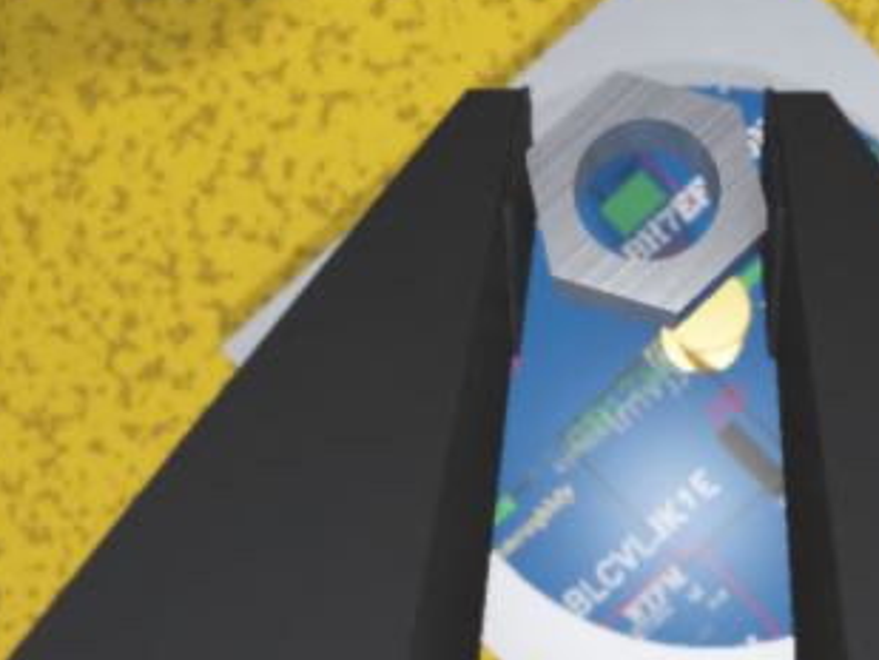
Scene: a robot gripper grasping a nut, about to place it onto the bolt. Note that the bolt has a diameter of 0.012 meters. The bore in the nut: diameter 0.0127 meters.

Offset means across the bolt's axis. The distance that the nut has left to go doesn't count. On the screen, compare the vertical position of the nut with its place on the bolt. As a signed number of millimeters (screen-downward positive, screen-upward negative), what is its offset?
-1.2 mm
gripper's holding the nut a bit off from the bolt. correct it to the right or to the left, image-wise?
to the right
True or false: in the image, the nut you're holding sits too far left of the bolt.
True
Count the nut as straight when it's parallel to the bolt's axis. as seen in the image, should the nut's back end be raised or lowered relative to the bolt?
it should be lowered.
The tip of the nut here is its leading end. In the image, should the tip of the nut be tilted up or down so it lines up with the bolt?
up
